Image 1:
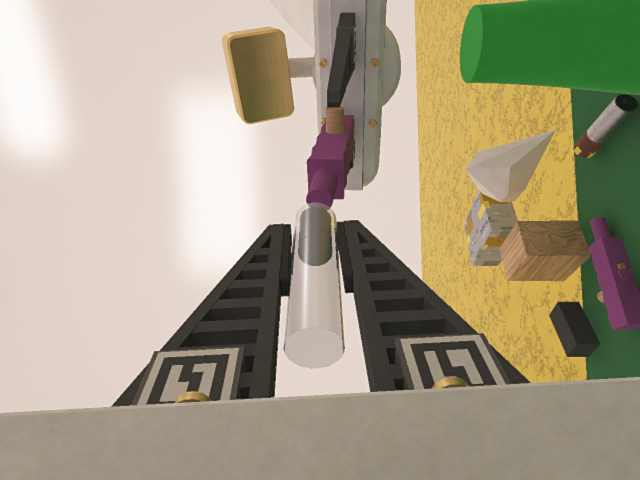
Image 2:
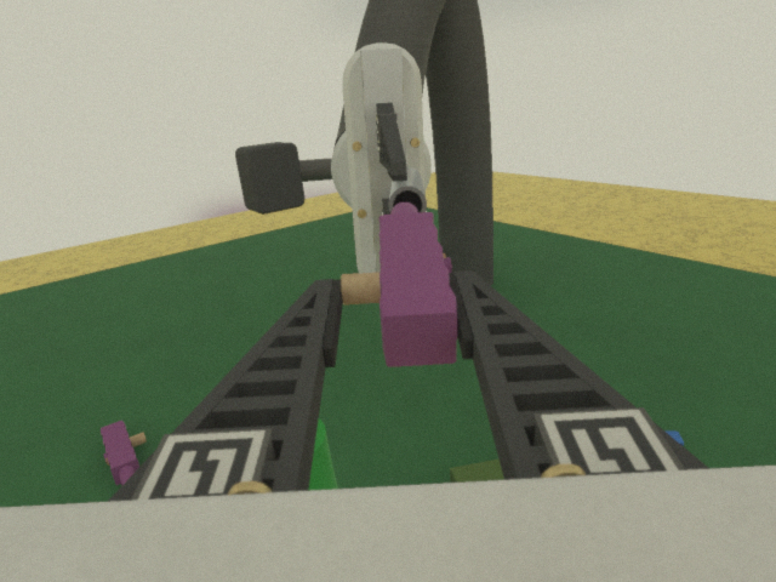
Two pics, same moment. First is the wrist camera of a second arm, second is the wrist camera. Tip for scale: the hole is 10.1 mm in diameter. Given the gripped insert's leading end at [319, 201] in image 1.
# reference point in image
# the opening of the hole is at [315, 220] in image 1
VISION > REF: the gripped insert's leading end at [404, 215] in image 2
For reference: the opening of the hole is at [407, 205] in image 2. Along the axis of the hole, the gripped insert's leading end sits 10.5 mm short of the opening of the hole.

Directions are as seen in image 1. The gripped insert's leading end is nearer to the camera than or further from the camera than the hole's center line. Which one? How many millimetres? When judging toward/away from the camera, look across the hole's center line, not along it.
1.3 mm nearer
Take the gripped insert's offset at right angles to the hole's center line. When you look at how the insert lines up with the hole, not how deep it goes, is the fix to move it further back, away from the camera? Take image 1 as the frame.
Yes
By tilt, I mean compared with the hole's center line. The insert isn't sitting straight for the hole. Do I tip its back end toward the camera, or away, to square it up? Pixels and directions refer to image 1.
Toward
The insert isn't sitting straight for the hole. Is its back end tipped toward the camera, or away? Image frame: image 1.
Away
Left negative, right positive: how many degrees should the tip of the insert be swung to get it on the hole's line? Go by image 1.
8°
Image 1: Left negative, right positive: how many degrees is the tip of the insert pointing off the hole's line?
-8°
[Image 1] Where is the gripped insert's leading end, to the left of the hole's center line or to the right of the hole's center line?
right
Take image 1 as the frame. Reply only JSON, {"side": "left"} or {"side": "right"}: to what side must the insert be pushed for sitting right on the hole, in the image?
{"side": "left"}
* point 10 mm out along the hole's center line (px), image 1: [315, 205]
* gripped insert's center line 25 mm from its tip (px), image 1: [328, 171]
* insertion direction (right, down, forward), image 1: [0.00, 0.58, -0.82]
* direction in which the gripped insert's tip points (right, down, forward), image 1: [-0.14, 0.54, -0.83]
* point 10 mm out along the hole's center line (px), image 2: [407, 211]
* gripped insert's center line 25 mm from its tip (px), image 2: [408, 244]
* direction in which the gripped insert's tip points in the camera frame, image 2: [-0.02, -0.48, 0.88]
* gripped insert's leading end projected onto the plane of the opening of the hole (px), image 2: [404, 208]
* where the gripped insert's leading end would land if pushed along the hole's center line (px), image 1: [319, 217]
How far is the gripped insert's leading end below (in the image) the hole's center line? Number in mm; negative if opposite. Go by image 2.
1.4
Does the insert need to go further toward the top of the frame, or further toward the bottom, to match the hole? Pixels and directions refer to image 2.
Further toward the top
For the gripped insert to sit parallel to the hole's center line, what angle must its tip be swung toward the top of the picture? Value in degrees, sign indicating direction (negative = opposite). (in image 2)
-8
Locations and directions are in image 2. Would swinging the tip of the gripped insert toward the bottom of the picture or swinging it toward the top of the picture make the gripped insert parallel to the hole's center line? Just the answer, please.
down
